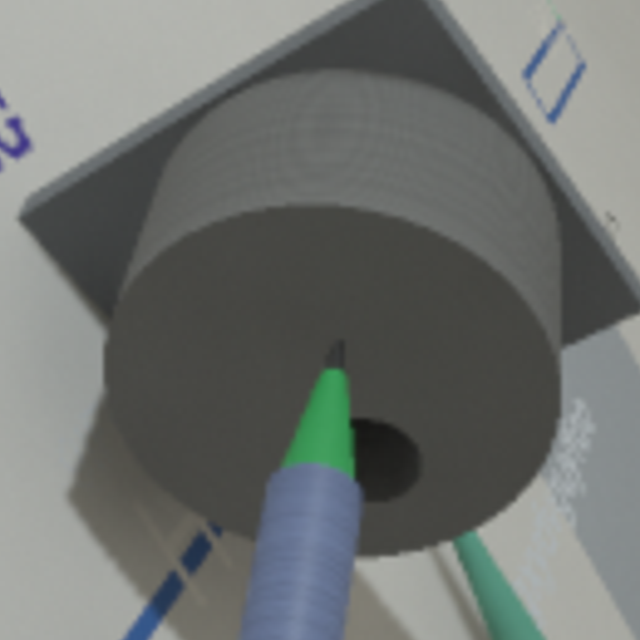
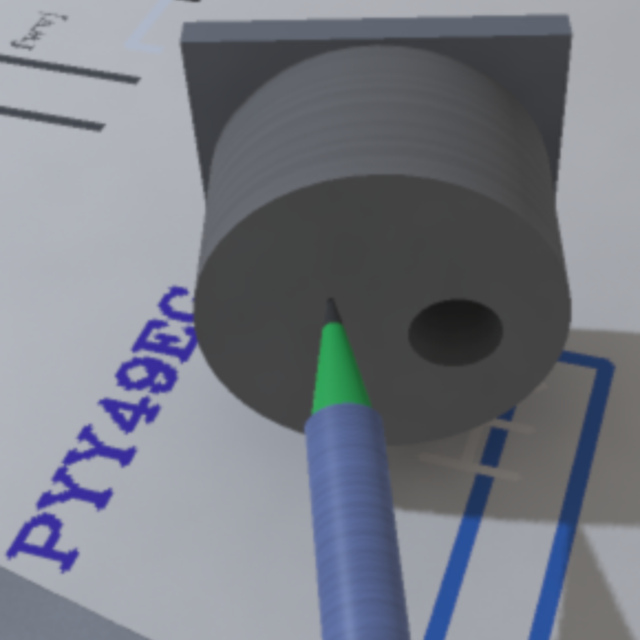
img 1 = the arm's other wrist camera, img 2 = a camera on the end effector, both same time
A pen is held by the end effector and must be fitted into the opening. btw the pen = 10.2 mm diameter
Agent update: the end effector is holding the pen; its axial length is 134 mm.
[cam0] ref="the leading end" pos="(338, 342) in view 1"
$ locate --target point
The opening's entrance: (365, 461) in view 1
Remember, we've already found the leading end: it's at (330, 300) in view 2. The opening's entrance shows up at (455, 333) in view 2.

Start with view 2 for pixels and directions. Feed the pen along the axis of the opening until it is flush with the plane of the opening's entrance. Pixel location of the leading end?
(330, 292)

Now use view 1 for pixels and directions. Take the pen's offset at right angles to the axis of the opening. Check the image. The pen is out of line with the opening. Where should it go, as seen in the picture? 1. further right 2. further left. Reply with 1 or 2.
1

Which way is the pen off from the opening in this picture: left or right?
left

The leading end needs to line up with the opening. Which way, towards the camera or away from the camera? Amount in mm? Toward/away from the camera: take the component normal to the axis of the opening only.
away, 19.4 mm

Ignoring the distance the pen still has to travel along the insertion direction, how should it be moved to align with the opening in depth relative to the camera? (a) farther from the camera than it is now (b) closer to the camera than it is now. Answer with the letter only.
a

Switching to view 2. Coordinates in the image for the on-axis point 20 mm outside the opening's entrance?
(463, 436)

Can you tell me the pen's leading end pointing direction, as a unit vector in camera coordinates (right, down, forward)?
[-0.12, -0.77, 0.62]

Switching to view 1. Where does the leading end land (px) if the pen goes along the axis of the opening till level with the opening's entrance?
(340, 333)

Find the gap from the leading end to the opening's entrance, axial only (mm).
1.7 mm

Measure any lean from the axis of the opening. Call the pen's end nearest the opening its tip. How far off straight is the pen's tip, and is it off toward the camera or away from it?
7°, toward the camera

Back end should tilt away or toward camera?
toward

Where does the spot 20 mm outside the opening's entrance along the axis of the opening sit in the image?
(348, 580)

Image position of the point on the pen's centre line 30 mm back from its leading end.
(305, 551)

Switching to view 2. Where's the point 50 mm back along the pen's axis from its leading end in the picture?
(363, 615)

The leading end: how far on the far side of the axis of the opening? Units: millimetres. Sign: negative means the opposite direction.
-9.0

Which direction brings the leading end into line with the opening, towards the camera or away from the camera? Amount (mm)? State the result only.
away, 9.0 mm
